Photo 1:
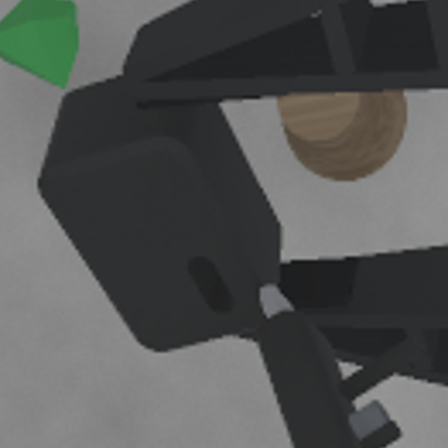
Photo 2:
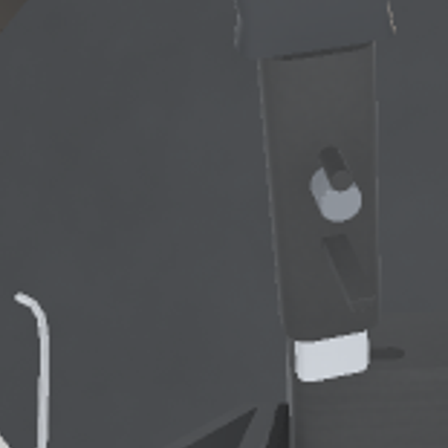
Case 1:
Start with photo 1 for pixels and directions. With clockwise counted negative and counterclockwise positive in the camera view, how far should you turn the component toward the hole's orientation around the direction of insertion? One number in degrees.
-10°
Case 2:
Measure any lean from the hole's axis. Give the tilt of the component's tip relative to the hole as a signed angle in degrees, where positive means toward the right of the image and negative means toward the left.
-16°
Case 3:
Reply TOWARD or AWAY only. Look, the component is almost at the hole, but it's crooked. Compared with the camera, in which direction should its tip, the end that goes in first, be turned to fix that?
TOWARD
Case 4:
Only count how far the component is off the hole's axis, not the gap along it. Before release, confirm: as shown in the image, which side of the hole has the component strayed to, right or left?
Right
